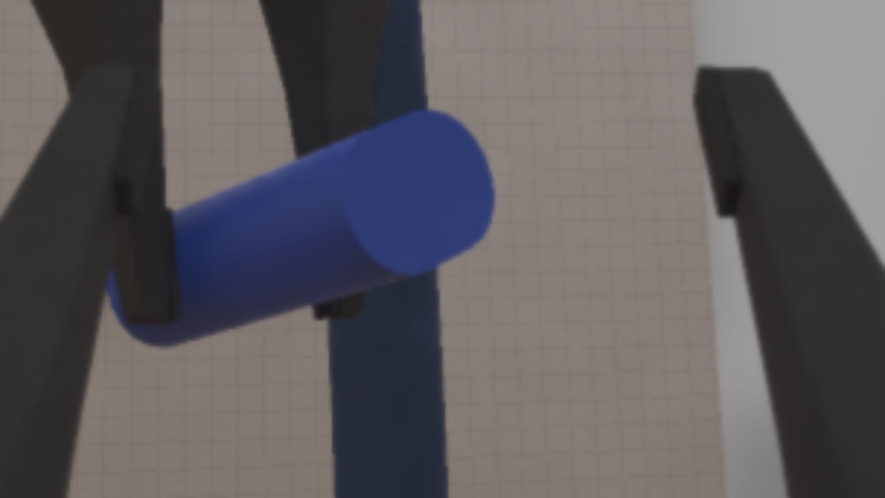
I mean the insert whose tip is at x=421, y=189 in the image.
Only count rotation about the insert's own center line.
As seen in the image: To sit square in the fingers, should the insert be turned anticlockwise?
No
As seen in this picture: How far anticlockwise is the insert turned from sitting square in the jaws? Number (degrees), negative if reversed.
20.0
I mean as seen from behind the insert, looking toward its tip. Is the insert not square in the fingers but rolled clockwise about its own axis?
Yes
